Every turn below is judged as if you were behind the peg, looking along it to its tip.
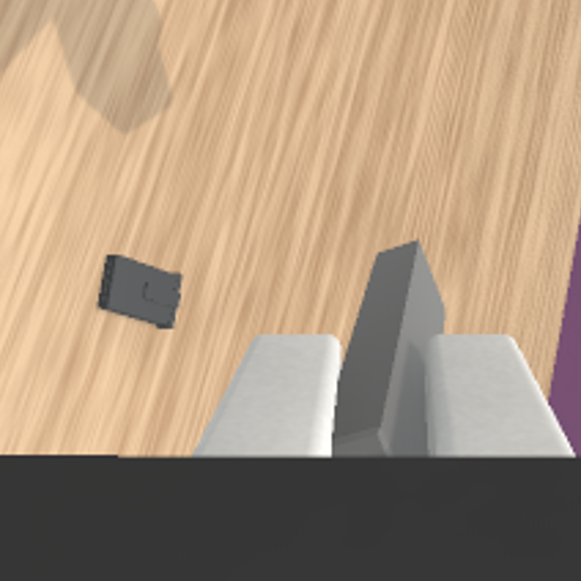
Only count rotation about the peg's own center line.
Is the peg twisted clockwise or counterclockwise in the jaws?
counterclockwise
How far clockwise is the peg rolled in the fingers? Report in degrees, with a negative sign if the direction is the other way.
-21
